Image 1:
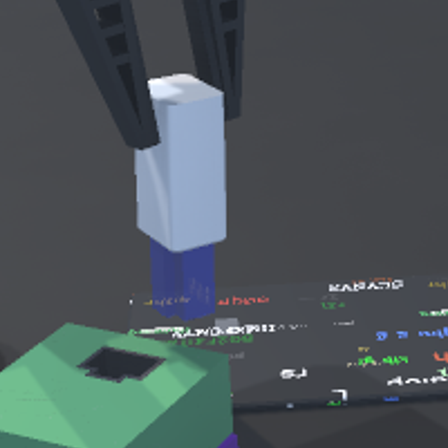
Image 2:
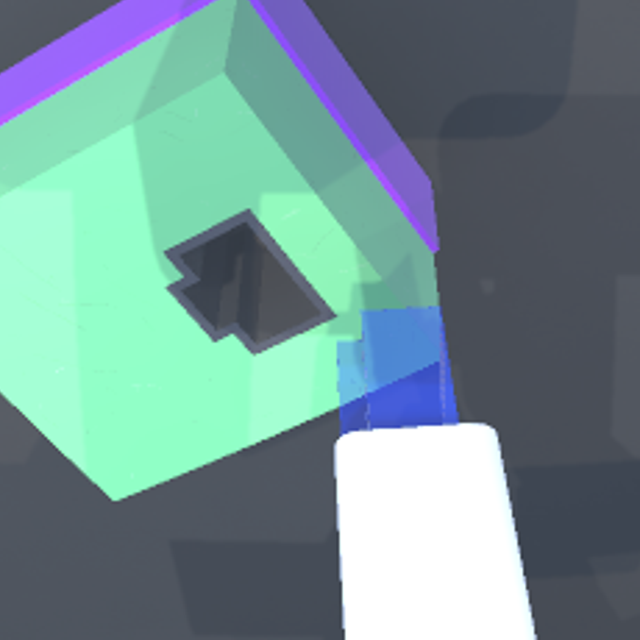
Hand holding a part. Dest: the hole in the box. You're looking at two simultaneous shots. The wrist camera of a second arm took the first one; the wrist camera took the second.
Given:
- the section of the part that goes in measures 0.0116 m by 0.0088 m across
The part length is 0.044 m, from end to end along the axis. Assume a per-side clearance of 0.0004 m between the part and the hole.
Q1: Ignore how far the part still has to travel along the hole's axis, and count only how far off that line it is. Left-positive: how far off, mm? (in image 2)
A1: -13.3 mm
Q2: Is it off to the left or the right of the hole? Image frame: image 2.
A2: right
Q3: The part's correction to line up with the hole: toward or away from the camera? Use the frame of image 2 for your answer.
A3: Toward
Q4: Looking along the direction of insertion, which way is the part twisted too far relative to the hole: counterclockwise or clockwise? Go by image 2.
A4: clockwise
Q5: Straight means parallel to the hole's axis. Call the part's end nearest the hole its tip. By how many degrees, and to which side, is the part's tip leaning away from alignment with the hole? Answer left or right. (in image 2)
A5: 2 degrees, left
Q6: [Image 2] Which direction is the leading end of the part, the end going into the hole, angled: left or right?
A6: left
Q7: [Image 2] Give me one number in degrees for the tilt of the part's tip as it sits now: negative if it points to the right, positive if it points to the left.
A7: +2°
